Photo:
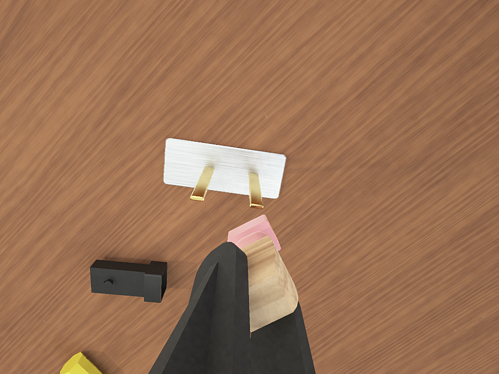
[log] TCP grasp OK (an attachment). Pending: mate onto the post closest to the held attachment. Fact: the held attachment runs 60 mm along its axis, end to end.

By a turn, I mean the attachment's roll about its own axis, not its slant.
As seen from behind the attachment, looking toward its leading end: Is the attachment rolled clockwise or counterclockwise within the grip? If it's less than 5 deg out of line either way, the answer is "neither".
Clockwise
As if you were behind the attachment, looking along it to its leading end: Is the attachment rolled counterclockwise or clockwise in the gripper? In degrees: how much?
Clockwise, 17 deg
